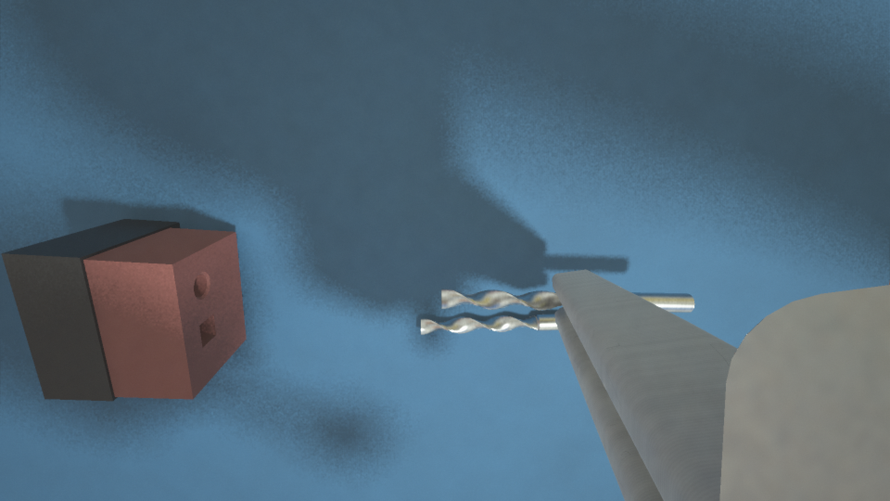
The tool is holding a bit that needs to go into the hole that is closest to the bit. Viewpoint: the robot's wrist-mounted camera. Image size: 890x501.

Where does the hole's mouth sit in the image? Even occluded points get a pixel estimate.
(202, 285)

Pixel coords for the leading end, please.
(441, 298)

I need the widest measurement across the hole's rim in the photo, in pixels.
24 px

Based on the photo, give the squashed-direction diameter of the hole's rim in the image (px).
13 px

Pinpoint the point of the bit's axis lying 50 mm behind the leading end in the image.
(579, 301)

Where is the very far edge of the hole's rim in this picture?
(208, 286)

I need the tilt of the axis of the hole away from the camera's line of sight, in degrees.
60.9°

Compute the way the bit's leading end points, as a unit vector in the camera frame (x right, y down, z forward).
[-1.00, -0.03, -0.07]

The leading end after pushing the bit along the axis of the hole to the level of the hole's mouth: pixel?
(206, 287)

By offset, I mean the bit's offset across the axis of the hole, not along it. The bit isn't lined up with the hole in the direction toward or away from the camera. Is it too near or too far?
Too far

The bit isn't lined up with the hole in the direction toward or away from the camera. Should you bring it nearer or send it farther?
Nearer
